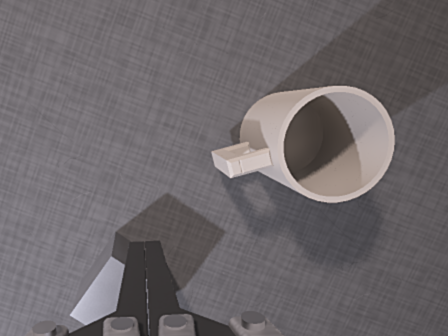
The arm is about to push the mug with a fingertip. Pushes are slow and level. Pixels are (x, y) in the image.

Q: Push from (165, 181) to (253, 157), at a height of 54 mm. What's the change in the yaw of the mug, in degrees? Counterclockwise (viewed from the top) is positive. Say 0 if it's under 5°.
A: 0
